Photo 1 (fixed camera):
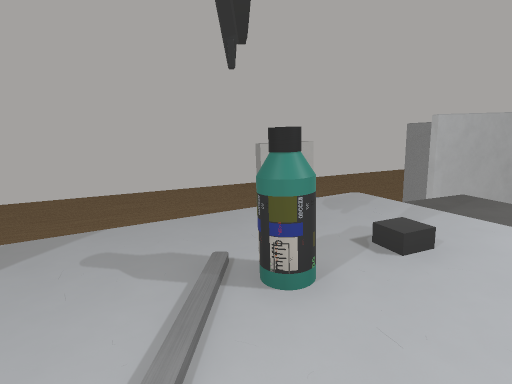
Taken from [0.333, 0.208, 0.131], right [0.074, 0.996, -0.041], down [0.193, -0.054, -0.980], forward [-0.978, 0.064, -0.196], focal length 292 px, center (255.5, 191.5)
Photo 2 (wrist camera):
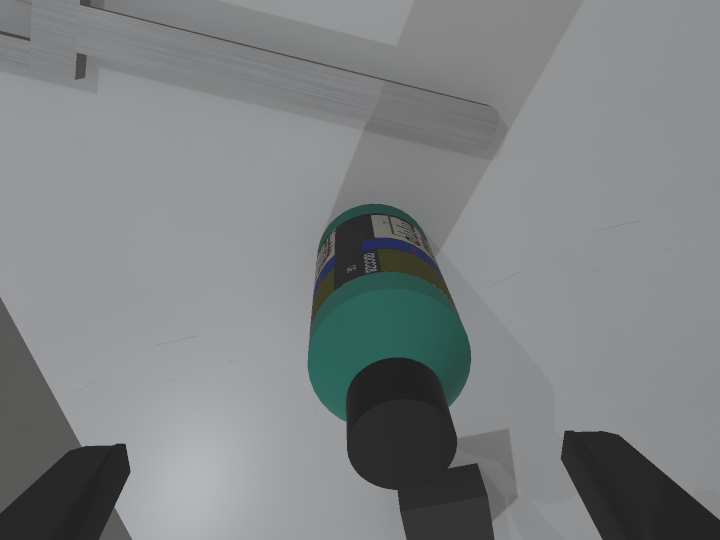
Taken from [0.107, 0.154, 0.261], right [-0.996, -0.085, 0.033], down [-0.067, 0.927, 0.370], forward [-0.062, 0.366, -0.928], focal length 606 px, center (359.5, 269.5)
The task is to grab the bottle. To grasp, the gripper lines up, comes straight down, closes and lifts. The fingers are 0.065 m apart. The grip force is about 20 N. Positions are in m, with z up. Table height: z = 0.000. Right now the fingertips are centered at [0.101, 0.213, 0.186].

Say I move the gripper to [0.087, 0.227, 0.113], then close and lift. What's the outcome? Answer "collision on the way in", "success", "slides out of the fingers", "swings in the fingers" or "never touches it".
never touches it

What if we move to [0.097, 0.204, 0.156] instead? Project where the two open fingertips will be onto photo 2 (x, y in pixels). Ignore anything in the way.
[201, 316] and [541, 308]

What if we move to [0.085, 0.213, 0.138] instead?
[273, 319] and [561, 312]
